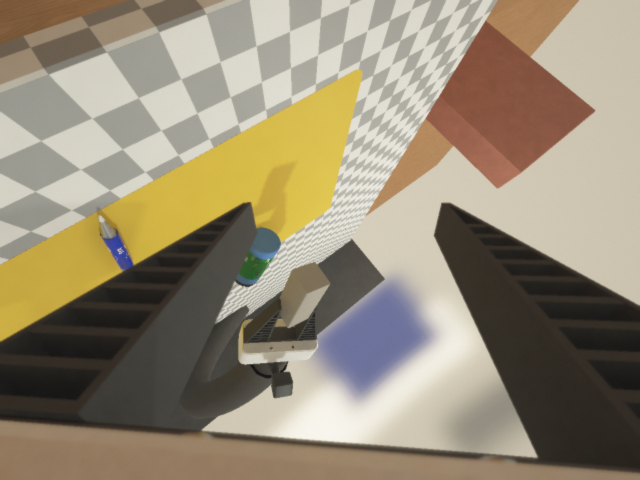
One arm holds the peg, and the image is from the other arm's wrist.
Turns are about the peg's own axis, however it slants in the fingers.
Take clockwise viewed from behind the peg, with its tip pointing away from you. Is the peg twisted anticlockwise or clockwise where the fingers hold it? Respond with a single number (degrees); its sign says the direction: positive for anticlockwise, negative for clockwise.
-24
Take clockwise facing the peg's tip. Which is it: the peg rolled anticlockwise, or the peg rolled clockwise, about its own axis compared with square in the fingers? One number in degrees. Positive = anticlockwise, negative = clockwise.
24
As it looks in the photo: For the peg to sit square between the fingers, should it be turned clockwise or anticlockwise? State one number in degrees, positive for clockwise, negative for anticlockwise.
24
